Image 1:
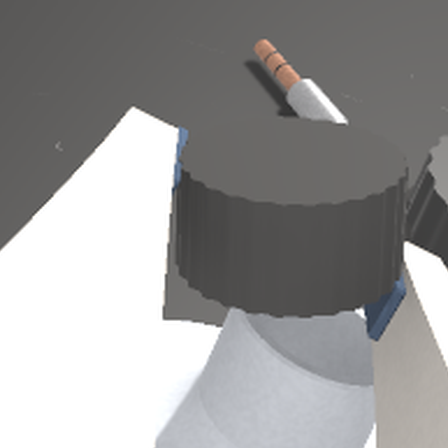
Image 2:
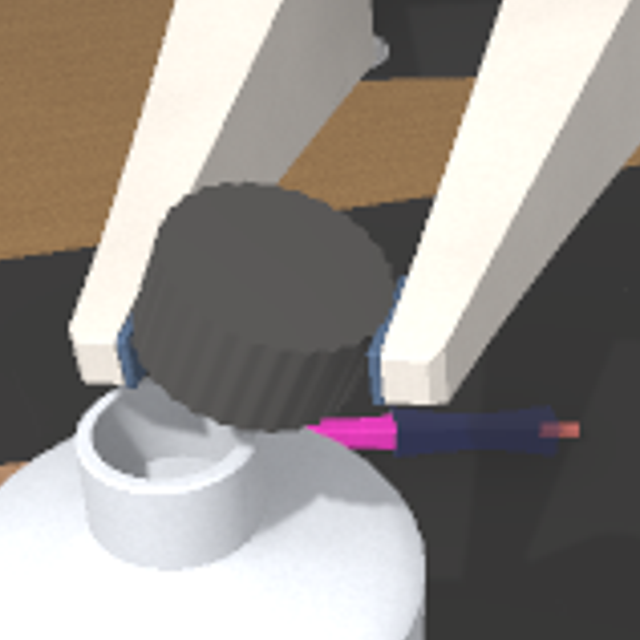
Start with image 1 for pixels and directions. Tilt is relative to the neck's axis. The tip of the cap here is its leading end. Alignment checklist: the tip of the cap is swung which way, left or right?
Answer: right
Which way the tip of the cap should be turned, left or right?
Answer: It should be turned to the left.
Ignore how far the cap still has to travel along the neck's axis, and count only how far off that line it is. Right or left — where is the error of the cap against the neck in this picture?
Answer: Left
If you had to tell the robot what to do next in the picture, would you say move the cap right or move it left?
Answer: I'd say move it right.
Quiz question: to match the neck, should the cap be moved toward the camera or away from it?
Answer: Away from it
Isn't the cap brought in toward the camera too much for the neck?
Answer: Yes
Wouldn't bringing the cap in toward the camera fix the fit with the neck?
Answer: No
